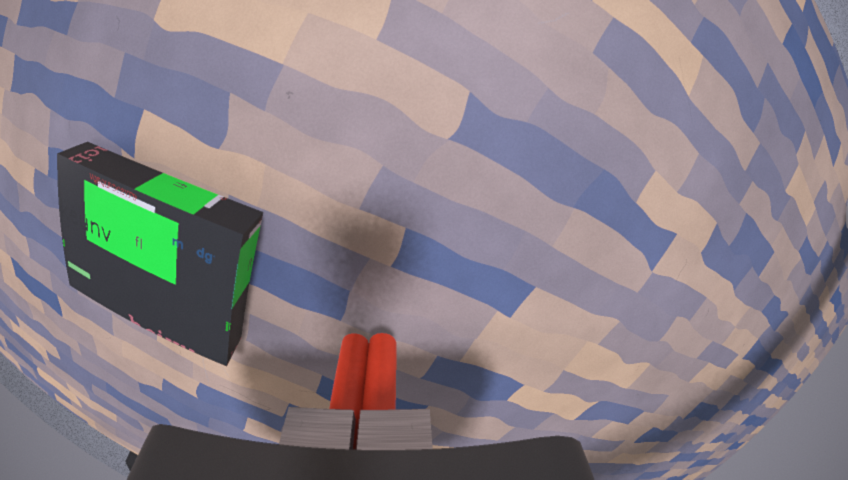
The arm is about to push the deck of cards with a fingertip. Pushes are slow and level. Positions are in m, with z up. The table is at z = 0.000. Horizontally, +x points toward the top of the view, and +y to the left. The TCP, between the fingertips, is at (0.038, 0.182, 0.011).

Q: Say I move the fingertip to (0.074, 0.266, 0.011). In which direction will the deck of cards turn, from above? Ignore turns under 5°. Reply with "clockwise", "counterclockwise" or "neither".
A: neither

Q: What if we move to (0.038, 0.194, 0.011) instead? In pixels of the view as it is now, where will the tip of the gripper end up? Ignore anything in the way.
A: (341, 342)

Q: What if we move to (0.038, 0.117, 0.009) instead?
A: (524, 331)

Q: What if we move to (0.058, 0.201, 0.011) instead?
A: (315, 303)

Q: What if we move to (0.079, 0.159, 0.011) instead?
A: (427, 253)
